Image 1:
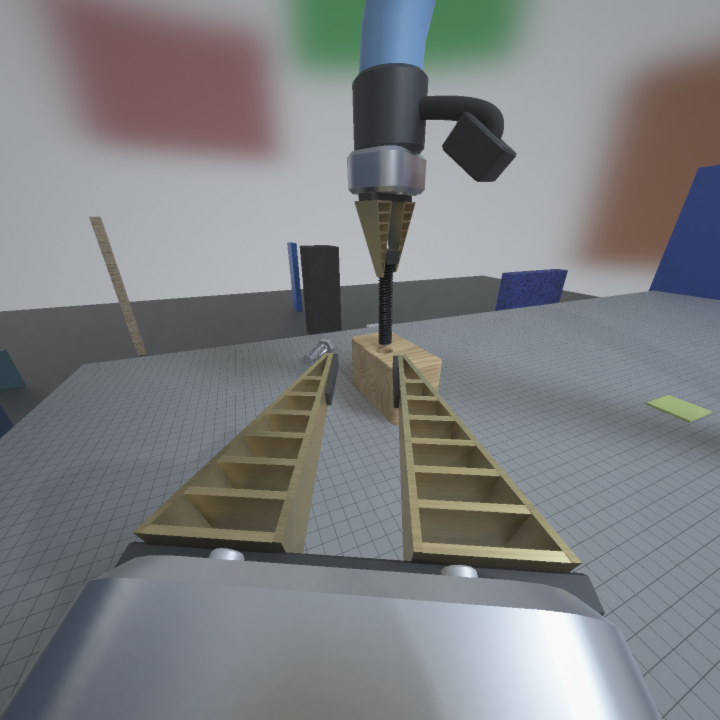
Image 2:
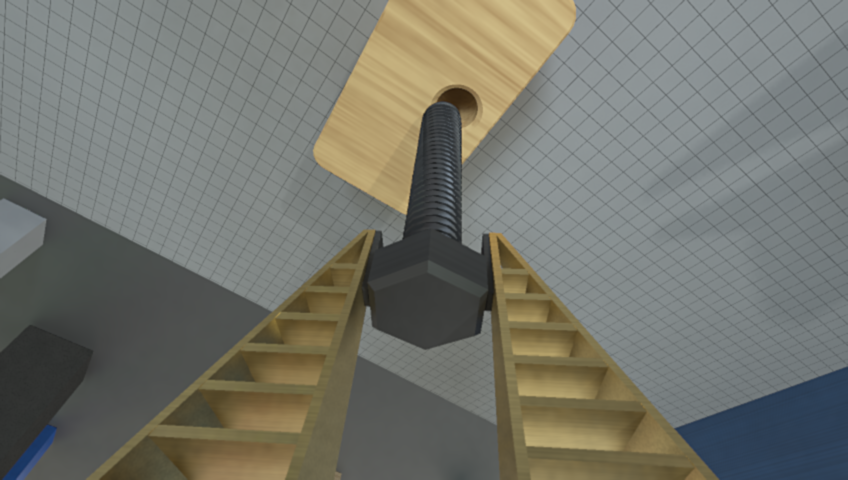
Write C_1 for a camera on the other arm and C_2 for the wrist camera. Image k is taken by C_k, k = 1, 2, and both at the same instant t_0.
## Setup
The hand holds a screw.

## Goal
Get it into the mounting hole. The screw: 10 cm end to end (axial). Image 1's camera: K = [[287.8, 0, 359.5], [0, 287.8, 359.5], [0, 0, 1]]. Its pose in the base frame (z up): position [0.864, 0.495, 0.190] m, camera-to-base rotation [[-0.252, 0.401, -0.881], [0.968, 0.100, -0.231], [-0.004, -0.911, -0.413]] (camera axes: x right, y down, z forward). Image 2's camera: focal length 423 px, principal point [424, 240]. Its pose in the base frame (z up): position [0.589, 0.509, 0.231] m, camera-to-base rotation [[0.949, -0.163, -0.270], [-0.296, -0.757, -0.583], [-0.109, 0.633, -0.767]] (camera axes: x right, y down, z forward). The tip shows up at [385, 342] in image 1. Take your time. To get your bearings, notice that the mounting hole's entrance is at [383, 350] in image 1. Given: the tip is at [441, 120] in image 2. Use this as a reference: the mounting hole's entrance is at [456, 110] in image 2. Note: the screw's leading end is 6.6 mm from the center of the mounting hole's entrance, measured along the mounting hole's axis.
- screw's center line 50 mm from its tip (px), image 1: [385, 299]
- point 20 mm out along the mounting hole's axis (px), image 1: [384, 333]
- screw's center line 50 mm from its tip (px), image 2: [436, 188]
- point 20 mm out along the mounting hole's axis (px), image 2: [453, 132]
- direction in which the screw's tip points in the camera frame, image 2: [0.07, -0.63, 0.77]
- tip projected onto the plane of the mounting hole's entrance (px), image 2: [443, 113]
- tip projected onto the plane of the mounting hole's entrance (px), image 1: [384, 348]
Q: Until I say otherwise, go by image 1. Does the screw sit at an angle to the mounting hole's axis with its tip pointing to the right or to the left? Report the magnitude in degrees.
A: right, 1.1°
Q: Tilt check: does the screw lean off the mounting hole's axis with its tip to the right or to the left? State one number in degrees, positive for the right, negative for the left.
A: +1.1
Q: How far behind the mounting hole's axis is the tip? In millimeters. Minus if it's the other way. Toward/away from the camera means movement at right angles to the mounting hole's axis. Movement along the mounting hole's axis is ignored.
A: +5
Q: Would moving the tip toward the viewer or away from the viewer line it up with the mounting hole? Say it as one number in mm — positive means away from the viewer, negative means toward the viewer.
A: -5
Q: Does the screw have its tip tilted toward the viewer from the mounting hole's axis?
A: no
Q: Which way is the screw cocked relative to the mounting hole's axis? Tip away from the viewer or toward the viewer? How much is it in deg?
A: away, 2.2°
